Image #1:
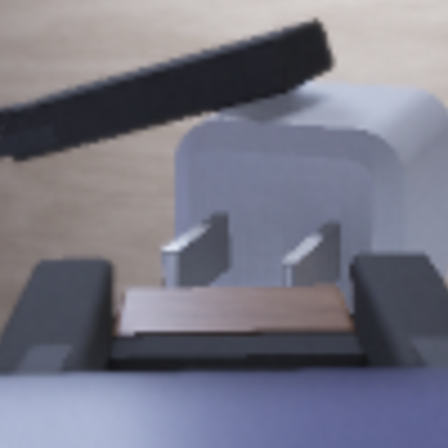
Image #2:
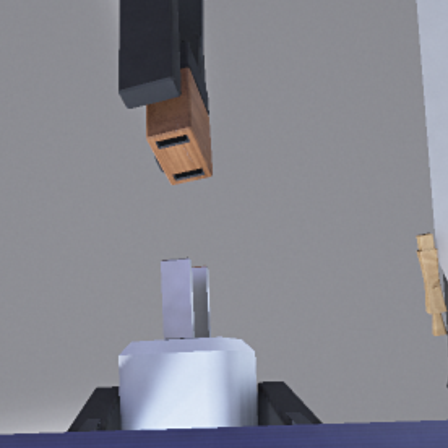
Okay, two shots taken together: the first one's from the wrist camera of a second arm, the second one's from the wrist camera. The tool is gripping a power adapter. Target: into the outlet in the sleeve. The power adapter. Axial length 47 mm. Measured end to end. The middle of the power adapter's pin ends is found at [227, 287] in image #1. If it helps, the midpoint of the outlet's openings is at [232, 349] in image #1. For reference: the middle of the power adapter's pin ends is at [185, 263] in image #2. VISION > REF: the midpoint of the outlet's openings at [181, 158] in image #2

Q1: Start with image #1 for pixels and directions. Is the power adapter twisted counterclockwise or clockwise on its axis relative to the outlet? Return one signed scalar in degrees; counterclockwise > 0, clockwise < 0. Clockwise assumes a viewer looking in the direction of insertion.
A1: +2
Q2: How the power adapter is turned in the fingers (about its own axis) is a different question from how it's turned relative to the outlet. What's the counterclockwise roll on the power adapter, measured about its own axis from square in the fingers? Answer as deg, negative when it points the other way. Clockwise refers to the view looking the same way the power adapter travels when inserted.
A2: +18
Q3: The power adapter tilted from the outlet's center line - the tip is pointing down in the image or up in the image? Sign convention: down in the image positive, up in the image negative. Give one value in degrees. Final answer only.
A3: +6
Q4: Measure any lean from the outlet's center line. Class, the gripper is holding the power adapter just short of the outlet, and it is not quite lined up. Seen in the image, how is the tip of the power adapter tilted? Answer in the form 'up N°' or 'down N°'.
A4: down 6°
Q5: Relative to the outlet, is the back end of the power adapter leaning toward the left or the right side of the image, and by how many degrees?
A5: Toward the right side, 20 degrees
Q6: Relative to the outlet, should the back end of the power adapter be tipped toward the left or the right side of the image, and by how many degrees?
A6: Toward the left side, 20 degrees
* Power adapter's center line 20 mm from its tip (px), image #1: [287, 237]
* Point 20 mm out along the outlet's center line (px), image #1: [228, 303]
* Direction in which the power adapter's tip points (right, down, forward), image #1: [-0.34, 0.20, -0.92]
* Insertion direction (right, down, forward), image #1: [0.01, 0.11, -0.99]
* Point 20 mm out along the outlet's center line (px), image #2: [183, 230]
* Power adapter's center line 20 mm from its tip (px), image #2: [188, 354]
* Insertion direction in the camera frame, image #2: [-0.03, -0.91, 0.42]
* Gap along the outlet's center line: 28.3 mm
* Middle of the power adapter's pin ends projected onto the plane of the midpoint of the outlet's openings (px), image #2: [181, 158]
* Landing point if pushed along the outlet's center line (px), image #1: [231, 350]
